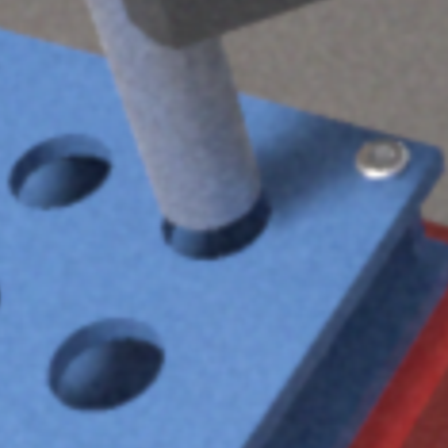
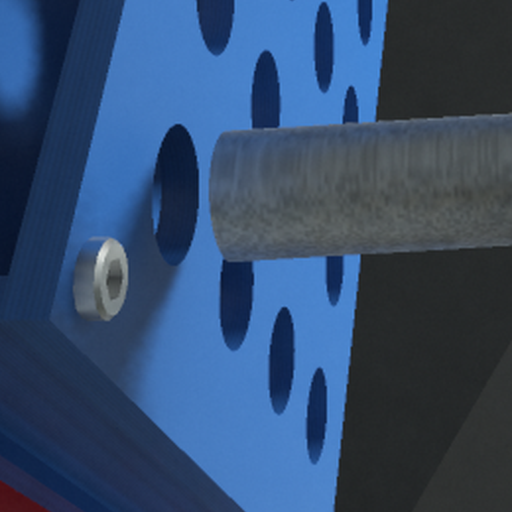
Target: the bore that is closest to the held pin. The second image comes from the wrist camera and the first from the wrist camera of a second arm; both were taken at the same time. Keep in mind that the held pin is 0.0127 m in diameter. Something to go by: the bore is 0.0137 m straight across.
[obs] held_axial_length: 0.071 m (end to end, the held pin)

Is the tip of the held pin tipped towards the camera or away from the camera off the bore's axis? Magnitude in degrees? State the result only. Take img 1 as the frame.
Away, 4 deg
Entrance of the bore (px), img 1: (216, 218)
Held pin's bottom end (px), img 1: (208, 188)
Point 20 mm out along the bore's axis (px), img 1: (178, 99)
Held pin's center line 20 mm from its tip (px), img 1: (172, 71)
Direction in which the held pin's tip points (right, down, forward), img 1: [0.10, 0.65, 0.76]
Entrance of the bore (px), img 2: (177, 194)
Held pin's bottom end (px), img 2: (230, 196)
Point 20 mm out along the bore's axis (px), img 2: (384, 194)
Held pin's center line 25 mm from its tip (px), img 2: (488, 180)
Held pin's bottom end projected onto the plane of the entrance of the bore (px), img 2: (176, 196)
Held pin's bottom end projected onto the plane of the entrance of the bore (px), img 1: (218, 217)
